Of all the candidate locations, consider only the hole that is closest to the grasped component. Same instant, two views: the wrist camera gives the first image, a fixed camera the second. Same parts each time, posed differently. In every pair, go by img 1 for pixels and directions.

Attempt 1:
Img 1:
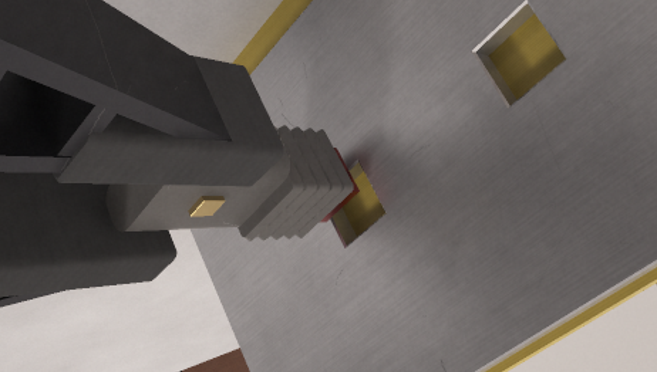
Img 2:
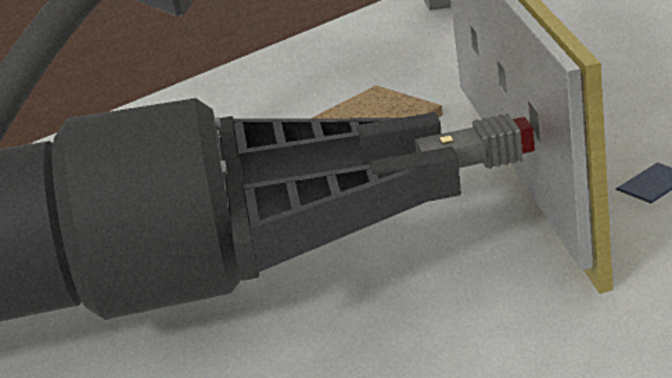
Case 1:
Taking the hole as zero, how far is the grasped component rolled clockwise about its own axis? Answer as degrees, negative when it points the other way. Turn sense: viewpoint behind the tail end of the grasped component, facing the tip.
-1

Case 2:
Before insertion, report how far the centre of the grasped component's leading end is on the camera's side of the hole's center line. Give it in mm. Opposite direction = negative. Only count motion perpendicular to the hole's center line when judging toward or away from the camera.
-3

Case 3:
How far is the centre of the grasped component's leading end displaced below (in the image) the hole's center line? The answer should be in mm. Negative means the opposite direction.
-4

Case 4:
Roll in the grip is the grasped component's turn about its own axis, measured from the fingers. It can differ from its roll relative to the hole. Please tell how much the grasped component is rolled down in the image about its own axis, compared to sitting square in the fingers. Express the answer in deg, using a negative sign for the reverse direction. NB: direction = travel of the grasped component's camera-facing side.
-2

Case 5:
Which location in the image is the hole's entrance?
(351, 204)

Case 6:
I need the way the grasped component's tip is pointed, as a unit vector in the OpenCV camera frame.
[0.62, -0.02, 0.78]

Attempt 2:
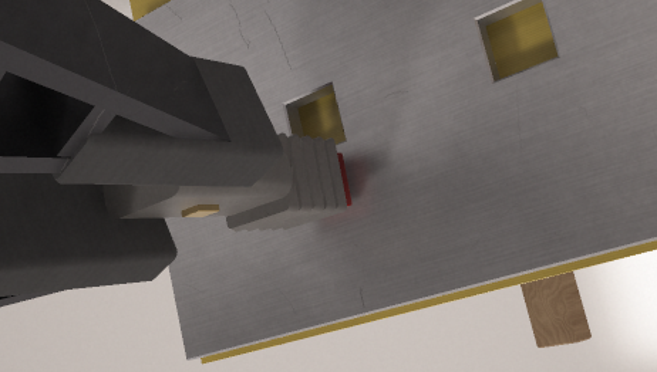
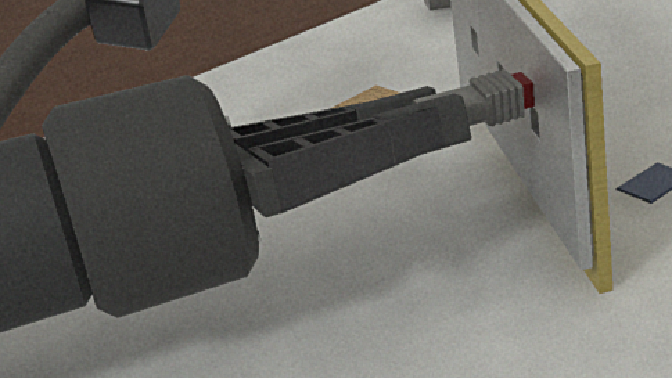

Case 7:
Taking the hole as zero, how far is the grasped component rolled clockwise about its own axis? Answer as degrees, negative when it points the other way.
3

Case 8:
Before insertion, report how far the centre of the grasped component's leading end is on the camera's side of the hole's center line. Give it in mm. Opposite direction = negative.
7

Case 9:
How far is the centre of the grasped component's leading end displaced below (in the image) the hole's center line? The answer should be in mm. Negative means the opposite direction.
12

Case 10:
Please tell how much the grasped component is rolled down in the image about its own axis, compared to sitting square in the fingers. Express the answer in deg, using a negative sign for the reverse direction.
19

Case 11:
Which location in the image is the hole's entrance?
(313, 121)

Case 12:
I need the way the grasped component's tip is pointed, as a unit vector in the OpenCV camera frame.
[0.60, -0.02, 0.80]
